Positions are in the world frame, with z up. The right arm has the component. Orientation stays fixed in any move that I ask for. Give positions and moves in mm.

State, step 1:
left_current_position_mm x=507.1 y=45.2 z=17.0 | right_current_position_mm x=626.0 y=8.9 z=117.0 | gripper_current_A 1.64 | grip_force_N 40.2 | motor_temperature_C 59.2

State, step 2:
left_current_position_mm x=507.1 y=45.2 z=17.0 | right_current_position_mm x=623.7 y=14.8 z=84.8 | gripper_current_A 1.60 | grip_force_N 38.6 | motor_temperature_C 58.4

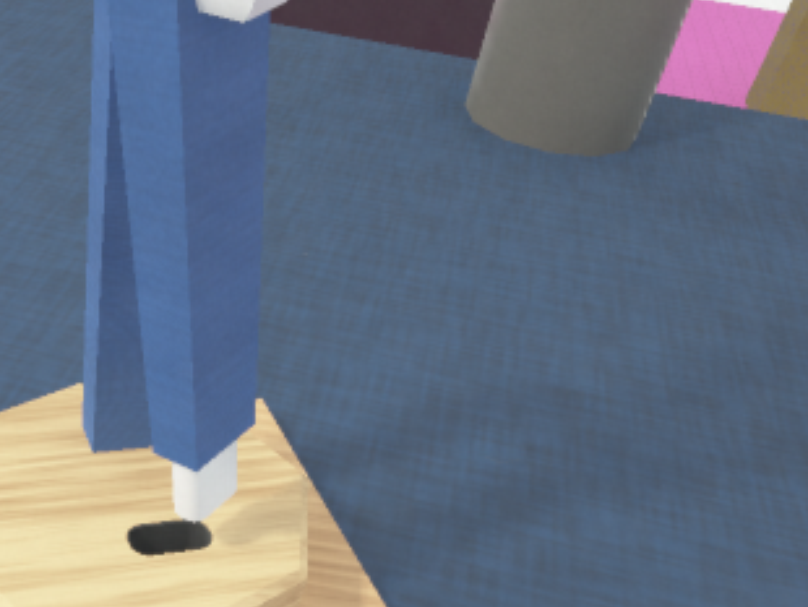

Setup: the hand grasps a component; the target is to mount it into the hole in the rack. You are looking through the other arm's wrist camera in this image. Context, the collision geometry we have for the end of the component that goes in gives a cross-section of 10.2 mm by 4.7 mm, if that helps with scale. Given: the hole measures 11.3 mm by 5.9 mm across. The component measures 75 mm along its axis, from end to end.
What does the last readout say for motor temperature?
58.4 C
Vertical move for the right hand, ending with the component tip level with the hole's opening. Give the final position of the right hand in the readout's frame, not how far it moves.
x=623.7 y=14.8 z=78.0
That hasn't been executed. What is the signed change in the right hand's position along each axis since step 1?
x=-2.3 y=5.9 z=-32.2
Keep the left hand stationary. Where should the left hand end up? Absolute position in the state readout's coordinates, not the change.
x=507.1 y=45.2 z=17.0
